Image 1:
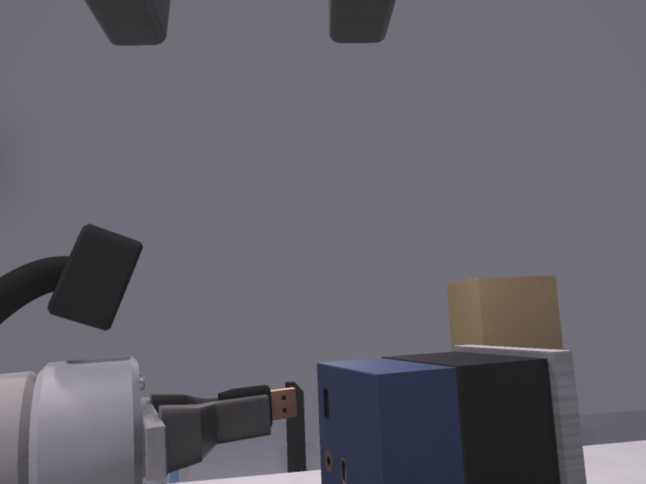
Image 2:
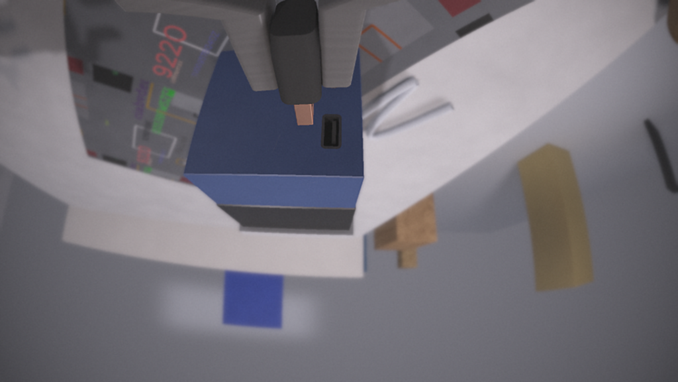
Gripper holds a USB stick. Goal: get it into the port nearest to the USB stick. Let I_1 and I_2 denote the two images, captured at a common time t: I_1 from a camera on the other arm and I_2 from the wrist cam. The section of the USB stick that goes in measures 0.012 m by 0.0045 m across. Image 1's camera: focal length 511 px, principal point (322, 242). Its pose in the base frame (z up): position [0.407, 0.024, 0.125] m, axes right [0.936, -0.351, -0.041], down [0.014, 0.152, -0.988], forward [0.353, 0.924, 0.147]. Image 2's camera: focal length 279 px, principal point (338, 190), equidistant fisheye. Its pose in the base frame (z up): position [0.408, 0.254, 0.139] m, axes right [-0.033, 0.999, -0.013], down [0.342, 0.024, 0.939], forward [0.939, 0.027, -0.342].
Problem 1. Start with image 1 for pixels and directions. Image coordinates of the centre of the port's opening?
(326, 403)
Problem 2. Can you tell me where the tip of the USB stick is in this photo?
(295, 401)
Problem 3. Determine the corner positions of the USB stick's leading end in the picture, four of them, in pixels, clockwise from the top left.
(292, 387), (295, 388), (297, 416), (294, 415)
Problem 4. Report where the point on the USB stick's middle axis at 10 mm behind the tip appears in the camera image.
(273, 404)
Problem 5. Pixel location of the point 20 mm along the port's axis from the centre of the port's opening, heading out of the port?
(284, 408)
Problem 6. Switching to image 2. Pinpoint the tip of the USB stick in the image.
(305, 109)
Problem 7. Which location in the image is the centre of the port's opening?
(331, 130)
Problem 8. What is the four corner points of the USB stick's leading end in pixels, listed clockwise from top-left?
(299, 94), (313, 93), (313, 125), (297, 125)
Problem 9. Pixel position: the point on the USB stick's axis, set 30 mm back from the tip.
(295, 25)
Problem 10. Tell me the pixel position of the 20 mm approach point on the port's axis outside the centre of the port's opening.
(332, 95)
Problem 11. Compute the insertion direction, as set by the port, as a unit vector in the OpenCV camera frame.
[-0.03, 0.34, 0.94]
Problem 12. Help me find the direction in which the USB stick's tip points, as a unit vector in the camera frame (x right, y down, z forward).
[-0.02, 0.37, 0.93]
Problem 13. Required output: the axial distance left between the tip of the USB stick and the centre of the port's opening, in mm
17.3 mm
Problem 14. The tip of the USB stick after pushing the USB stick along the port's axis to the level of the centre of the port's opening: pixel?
(309, 138)
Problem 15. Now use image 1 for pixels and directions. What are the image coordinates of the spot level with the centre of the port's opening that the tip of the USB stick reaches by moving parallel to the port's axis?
(332, 398)
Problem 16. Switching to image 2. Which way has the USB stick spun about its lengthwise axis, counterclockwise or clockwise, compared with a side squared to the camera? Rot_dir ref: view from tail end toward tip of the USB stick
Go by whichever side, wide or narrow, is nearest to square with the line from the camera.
clockwise
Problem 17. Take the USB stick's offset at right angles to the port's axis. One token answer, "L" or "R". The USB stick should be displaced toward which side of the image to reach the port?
R
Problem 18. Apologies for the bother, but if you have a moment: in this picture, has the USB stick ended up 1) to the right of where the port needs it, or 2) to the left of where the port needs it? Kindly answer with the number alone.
2
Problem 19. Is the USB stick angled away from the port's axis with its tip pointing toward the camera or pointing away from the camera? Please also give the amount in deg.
toward, 2°
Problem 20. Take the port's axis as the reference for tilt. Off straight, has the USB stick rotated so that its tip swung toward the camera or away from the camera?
Toward the camera
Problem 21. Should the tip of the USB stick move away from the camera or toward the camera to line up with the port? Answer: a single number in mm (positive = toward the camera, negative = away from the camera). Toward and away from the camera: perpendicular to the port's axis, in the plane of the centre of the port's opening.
-2.8
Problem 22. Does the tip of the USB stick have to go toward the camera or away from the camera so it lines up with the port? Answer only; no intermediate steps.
away
